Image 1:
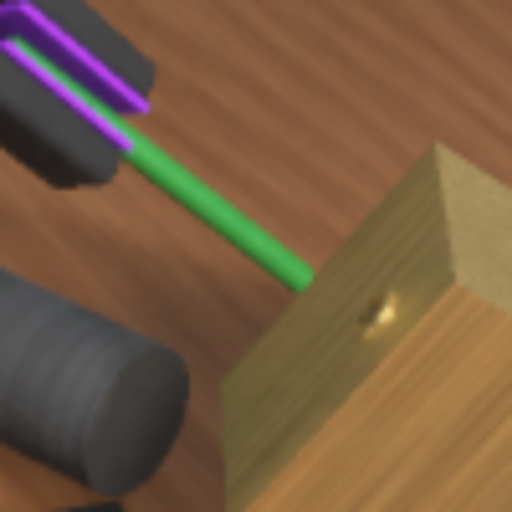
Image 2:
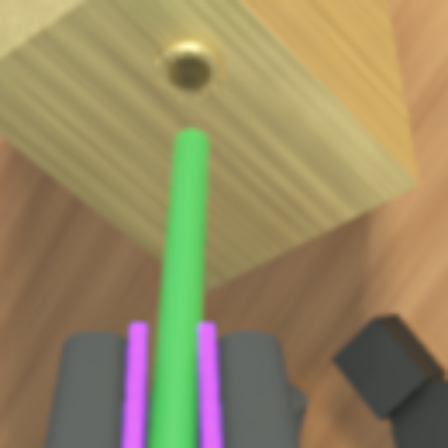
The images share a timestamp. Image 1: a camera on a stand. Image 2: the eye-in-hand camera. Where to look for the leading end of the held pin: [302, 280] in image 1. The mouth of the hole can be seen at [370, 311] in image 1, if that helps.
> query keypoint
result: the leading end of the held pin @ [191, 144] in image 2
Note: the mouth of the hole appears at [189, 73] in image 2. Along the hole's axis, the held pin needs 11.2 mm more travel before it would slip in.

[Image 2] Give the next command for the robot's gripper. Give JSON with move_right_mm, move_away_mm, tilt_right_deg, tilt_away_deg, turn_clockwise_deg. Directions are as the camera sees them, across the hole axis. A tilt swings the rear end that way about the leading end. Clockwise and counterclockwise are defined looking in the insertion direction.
{"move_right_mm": -0.6, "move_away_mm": -2.5, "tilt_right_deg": 1, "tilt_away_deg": 10, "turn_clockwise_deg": 0}
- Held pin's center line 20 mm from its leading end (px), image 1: [209, 207]
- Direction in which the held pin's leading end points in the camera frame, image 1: [0.74, 0.58, 0.35]
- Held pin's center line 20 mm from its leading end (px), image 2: [185, 241]
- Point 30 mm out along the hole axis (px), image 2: [183, 240]
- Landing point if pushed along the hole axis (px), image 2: [193, 87]
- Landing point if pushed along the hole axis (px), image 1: [361, 317]
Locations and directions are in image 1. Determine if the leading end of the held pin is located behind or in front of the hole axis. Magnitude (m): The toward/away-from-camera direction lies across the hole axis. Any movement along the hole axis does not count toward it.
0.002 m behind
